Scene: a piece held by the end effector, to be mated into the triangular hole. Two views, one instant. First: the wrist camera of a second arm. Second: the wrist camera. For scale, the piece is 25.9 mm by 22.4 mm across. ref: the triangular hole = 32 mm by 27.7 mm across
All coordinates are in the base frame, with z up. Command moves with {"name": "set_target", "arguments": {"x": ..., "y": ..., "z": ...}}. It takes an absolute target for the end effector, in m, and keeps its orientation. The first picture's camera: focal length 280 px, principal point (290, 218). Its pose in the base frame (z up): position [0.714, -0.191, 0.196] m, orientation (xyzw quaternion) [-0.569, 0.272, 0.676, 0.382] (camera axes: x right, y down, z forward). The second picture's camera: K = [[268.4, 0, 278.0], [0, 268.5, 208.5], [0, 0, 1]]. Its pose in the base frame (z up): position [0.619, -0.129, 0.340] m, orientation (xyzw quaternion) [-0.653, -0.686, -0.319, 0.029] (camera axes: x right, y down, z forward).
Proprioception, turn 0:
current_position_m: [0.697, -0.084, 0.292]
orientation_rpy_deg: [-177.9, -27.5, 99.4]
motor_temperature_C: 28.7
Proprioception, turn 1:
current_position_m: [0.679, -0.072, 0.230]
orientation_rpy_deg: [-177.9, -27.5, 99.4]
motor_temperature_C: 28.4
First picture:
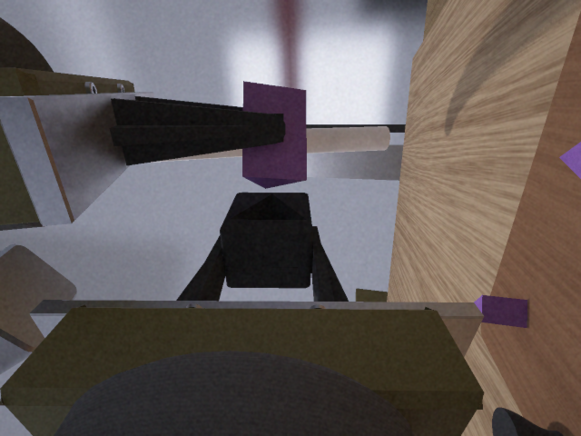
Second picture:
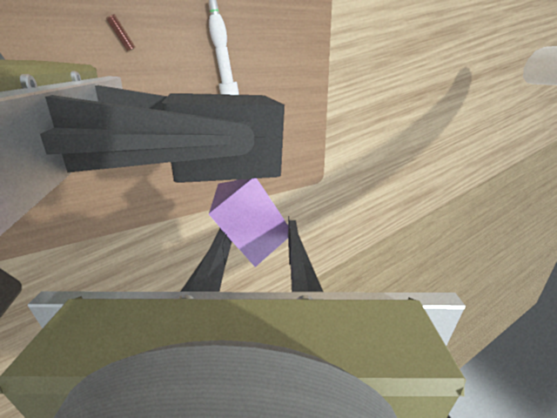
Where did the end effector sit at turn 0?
[0.697, -0.084, 0.292]
